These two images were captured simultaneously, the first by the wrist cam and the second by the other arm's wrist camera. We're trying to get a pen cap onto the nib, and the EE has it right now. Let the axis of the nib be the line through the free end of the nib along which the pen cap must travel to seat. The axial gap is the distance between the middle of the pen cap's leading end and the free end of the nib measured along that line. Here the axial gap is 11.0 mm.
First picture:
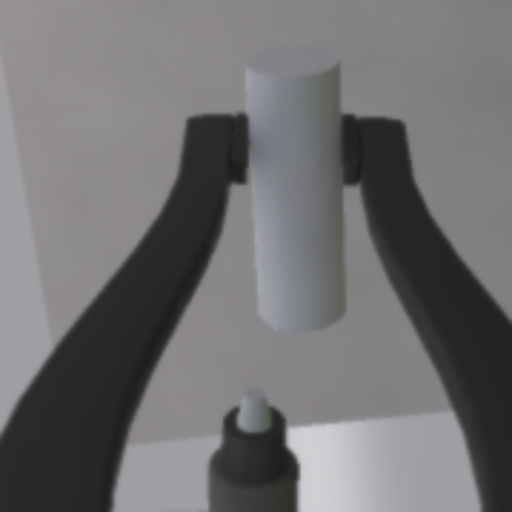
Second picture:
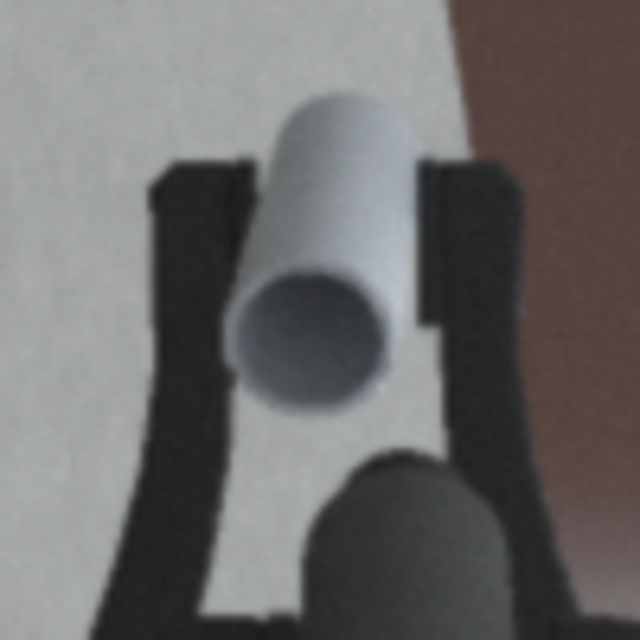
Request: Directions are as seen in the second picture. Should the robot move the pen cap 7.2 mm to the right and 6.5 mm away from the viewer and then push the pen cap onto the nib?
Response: No. Swing the pen cap's back end 4 degrees to the left, pivoting on its leading end. Then make that move, and push it straight on.
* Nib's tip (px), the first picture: (255, 394)
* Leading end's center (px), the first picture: (302, 310)
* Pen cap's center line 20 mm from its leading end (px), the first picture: (297, 193)
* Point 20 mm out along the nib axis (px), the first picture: (256, 279)
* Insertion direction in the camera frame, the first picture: [-0.02, 0.94, 0.35]
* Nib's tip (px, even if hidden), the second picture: (402, 479)
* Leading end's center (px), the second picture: (309, 340)
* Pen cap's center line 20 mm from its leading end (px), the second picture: (329, 247)
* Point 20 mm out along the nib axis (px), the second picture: (399, 372)
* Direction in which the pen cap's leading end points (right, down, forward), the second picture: [-0.06, 0.44, -0.90]
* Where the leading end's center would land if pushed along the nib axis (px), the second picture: (306, 398)
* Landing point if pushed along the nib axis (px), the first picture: (300, 370)
